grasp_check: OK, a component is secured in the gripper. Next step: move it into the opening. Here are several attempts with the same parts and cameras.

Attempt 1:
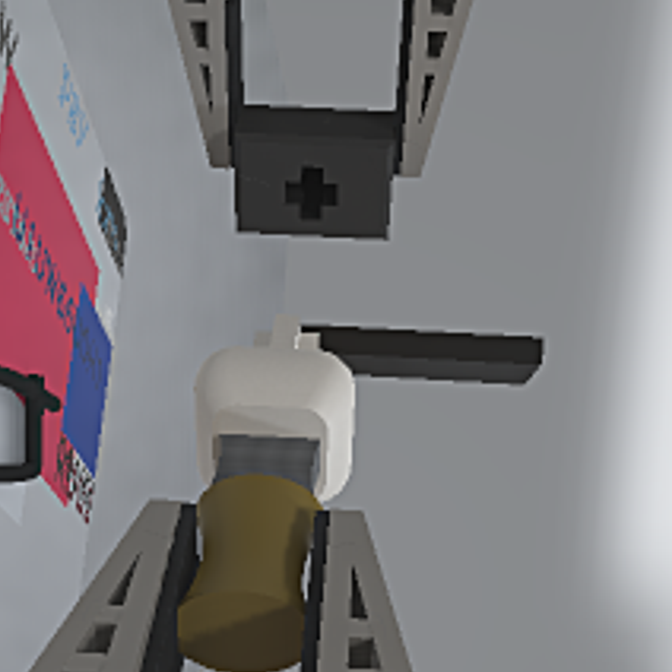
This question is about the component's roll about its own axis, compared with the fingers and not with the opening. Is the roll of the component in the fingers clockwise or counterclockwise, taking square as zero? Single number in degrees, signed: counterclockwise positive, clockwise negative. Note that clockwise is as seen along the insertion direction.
0.0

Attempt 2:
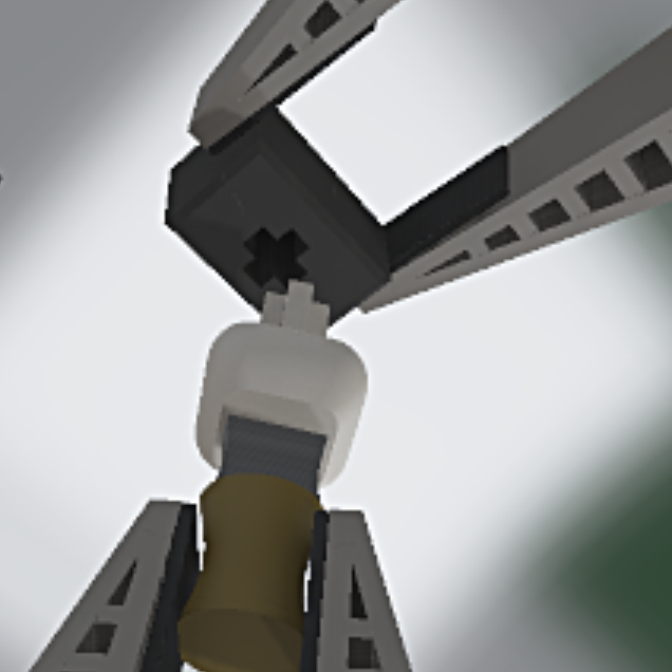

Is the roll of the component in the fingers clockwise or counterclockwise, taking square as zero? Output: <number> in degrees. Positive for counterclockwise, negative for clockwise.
-10.7

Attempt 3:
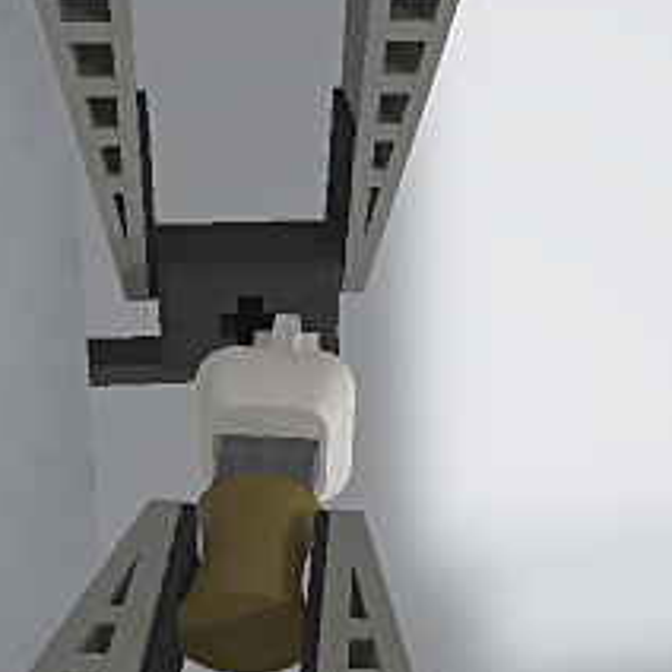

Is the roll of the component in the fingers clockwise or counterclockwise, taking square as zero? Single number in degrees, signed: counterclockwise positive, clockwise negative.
0.0

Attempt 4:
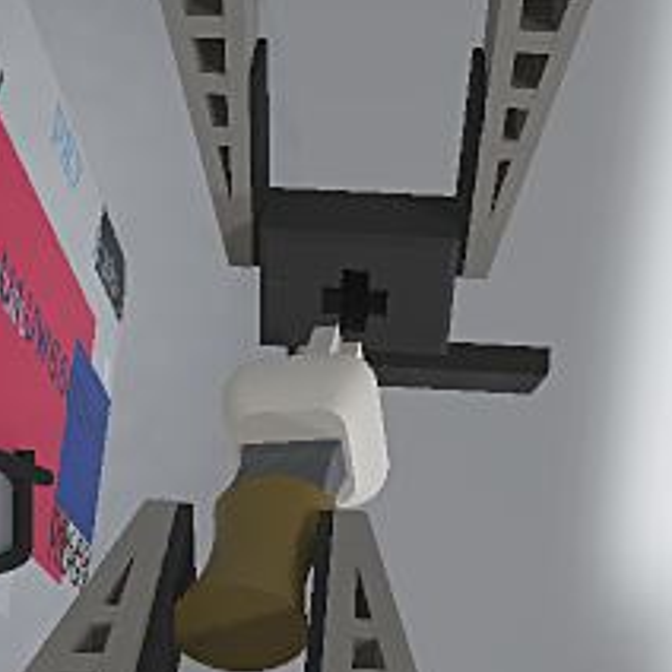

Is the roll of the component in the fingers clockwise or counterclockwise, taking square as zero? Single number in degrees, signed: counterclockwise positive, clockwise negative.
10.8

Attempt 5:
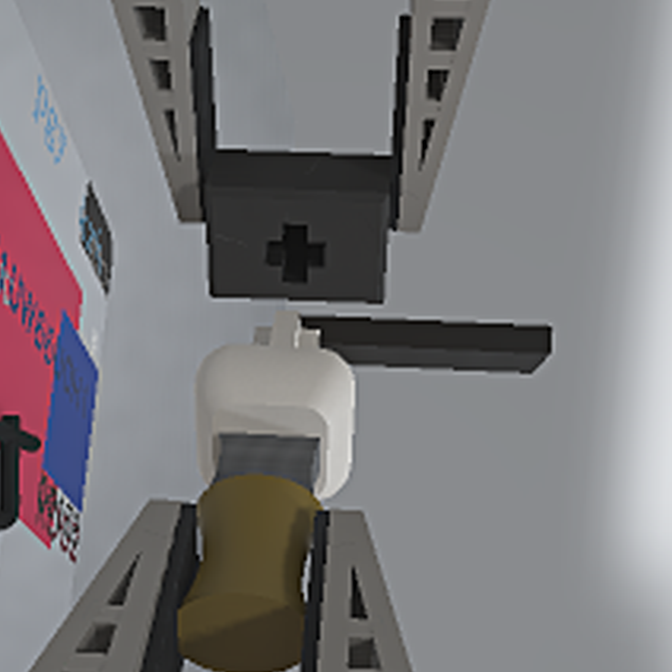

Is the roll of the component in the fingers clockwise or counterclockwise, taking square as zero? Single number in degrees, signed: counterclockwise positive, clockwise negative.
0.0

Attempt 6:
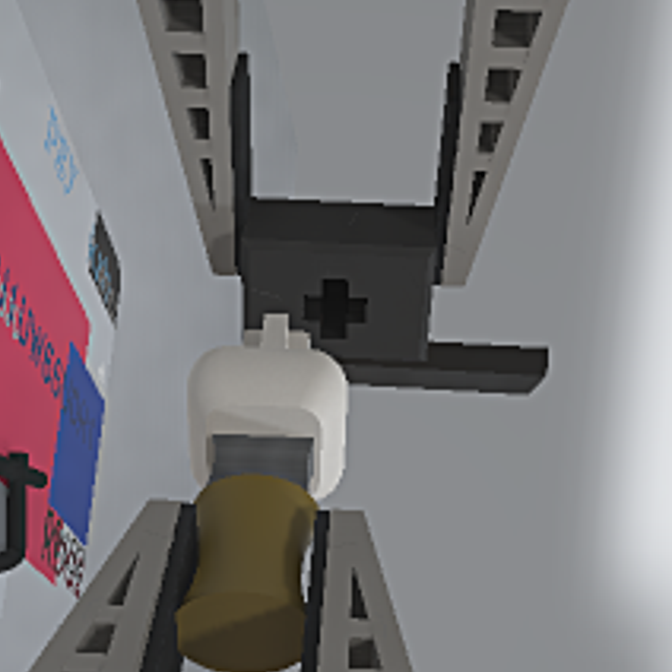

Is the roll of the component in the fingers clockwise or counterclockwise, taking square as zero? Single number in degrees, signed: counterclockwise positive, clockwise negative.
0.0
